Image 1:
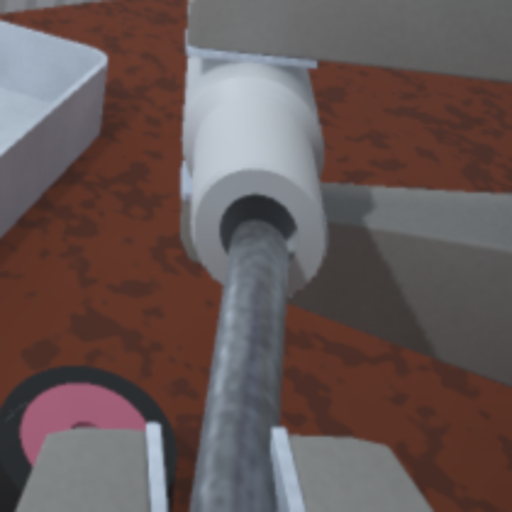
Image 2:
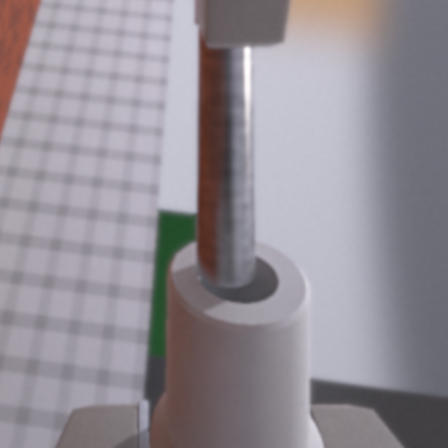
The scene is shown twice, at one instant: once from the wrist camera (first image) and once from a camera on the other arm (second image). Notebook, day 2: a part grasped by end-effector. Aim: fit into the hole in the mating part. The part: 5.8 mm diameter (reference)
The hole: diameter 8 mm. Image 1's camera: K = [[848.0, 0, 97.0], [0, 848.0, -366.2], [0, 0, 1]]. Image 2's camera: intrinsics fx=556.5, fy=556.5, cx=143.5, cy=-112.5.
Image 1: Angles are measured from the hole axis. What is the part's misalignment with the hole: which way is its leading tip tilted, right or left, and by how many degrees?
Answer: Right, 6 degrees

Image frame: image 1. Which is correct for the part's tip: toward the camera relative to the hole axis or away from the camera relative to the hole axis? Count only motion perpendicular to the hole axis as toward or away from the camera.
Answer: away

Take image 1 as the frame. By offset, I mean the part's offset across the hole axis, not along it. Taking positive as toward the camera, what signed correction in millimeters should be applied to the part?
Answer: +1.2 mm
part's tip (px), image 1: (259, 249)
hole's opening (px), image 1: (258, 234)
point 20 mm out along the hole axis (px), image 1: (271, 404)
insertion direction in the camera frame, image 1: [0.14, 0.03, 0.99]
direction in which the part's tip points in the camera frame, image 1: [0.25, 0.04, 0.97]
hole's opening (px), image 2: (237, 275)
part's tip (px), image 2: (225, 270)
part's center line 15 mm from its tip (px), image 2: (225, 111)
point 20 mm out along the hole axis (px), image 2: (239, 70)
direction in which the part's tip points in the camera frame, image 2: [-0.02, 0.99, -0.15]
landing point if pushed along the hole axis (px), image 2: (225, 275)
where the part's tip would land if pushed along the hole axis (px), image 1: (259, 246)

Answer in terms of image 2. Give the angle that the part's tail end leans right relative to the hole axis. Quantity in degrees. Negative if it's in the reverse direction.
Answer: -1
